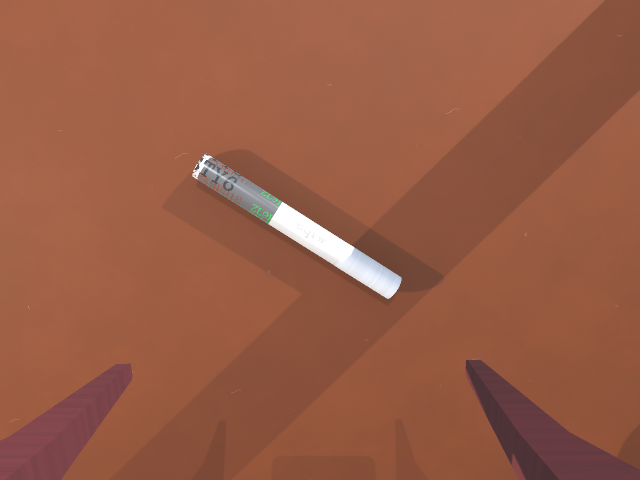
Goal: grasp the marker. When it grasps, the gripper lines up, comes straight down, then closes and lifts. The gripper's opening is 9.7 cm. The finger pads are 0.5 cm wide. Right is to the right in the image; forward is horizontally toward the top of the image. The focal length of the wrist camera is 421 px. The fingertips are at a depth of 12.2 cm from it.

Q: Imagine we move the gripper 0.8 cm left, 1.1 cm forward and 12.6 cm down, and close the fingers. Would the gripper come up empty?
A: Yes

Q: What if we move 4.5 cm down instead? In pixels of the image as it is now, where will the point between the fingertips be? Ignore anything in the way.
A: (305, 307)

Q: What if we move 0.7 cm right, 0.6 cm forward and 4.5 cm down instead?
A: (323, 292)
